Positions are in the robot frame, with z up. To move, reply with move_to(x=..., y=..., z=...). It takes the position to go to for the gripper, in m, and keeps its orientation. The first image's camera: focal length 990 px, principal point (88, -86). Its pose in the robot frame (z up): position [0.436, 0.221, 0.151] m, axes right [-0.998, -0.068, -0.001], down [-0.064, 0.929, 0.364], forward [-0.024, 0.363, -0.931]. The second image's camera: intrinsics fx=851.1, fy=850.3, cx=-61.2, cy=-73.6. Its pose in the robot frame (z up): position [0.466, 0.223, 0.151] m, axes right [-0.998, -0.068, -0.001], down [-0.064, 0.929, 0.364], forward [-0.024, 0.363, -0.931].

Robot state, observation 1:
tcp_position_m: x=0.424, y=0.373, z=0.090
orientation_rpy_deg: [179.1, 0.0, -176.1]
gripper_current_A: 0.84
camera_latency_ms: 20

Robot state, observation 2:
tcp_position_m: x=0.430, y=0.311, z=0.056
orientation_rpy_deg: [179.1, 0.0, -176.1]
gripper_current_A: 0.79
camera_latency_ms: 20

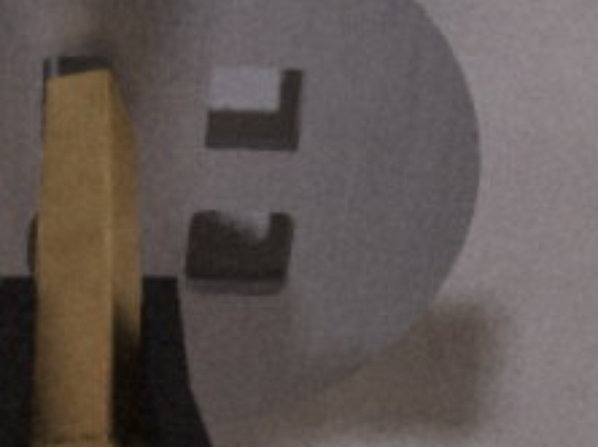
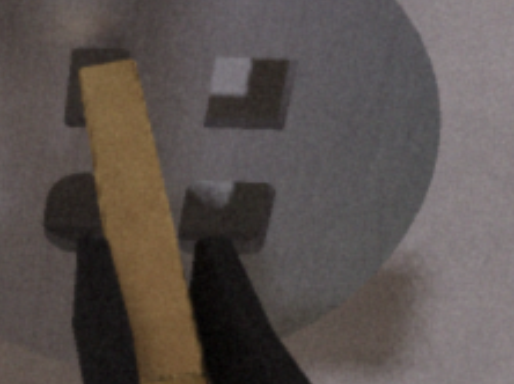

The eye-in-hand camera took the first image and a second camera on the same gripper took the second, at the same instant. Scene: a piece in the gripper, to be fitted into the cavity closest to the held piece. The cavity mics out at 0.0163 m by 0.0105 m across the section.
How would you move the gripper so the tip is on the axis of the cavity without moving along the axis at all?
move_to(x=0.432, y=0.312, z=0.056)
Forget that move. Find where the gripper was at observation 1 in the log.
x=0.424, y=0.373, z=0.090
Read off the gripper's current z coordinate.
0.056
